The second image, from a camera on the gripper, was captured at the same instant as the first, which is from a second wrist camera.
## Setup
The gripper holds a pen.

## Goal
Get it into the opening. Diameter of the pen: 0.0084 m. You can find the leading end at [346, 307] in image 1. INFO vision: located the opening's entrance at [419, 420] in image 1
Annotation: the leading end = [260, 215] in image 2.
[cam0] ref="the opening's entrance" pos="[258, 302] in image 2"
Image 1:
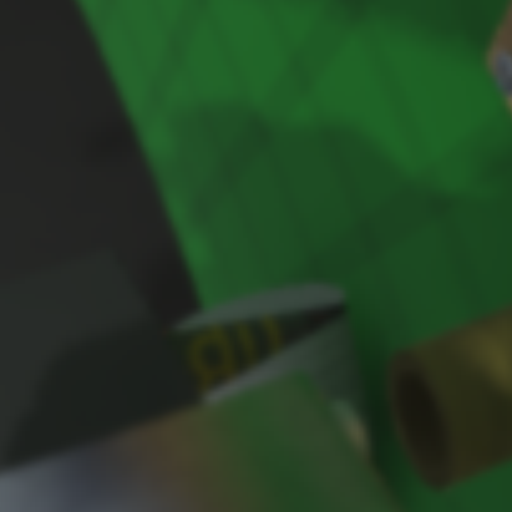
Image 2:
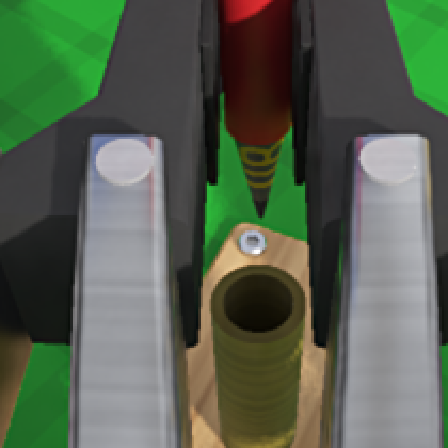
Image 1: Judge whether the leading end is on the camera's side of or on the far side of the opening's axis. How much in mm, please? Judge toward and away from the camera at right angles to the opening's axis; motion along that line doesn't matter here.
8 mm to the far side
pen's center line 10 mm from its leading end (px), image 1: [253, 341]
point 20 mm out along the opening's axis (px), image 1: [216, 498]
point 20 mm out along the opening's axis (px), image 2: [258, 204]
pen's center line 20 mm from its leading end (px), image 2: [258, 111]
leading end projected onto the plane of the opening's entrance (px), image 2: [260, 216]
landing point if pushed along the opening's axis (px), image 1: [347, 306]
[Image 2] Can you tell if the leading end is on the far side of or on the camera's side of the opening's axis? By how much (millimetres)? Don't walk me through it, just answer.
14 mm to the far side
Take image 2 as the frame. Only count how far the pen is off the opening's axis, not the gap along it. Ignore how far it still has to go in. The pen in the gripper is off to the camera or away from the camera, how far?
Away from the camera, 14 mm.
